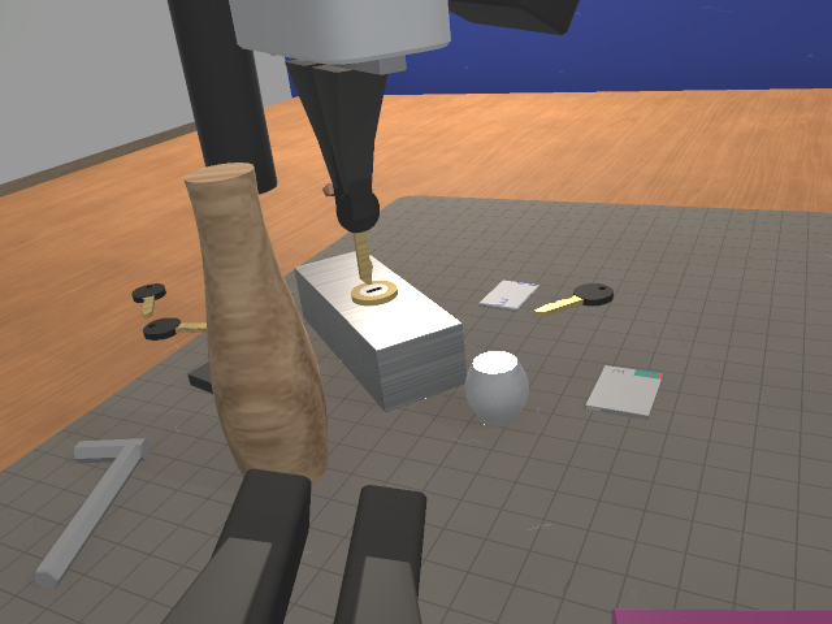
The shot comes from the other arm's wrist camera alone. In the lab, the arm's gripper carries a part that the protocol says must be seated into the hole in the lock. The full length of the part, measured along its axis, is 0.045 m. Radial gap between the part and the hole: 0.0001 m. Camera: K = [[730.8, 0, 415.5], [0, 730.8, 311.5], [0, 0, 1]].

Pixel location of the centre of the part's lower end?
[368, 283]
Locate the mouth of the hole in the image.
[374, 290]
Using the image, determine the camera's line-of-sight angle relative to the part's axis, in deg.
67
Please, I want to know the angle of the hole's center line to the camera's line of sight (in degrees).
66
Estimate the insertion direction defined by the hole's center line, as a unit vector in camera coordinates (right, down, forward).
[0.11, 0.89, 0.44]
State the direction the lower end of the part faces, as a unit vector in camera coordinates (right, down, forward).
[0.11, 0.89, 0.44]
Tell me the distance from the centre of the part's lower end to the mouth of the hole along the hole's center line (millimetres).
1.8
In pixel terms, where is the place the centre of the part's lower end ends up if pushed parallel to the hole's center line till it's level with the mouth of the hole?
[369, 287]
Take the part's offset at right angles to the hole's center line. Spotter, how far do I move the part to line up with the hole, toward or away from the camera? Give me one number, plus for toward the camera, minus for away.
+4.2 mm
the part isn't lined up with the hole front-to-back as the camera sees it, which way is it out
back, away from the camera
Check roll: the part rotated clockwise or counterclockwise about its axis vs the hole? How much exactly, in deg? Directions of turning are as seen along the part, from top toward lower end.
Unclear from this view: somewhere between 12 degrees clockwise and 27 degrees counterclockwise. I'd look again from closer, or from another side.
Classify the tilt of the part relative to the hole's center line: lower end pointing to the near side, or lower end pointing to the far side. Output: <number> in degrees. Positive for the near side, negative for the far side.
0
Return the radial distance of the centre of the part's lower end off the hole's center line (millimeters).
4.6
